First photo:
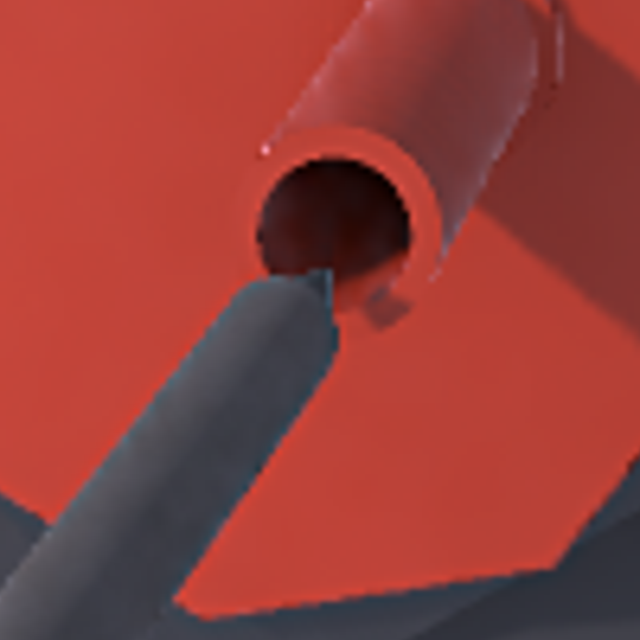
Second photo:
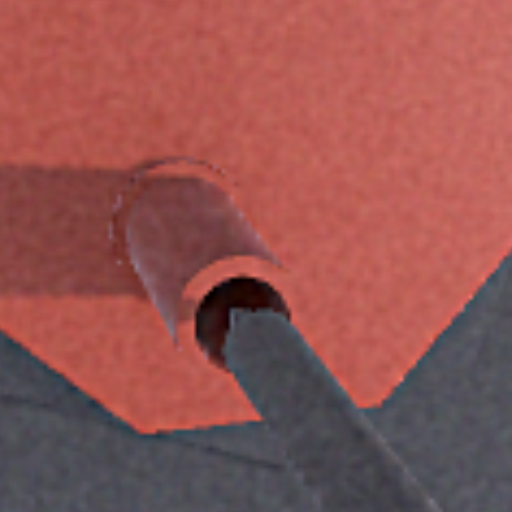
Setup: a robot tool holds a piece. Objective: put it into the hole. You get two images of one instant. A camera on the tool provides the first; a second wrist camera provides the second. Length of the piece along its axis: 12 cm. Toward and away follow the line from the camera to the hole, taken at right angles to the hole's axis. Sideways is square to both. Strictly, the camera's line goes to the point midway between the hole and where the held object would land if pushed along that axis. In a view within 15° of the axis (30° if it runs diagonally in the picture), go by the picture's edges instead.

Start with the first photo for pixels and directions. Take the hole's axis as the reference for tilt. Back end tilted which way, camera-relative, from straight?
Toward the camera.

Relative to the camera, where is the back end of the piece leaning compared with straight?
Toward the camera

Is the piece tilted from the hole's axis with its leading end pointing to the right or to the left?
right

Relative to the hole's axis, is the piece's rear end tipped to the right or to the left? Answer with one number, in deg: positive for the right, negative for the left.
-2

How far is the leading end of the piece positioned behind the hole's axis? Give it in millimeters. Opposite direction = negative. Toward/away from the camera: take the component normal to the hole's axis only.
+2.6

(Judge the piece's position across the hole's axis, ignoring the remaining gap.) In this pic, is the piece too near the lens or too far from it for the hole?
Too far
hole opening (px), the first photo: [333, 236]
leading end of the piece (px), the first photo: [325, 274]
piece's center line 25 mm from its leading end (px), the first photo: [244, 385]
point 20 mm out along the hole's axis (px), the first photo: [273, 332]
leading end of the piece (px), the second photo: [235, 311]
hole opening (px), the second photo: [243, 326]
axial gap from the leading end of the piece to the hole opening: 1.2 mm
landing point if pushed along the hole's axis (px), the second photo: [233, 308]
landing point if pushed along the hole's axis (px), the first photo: [329, 268]
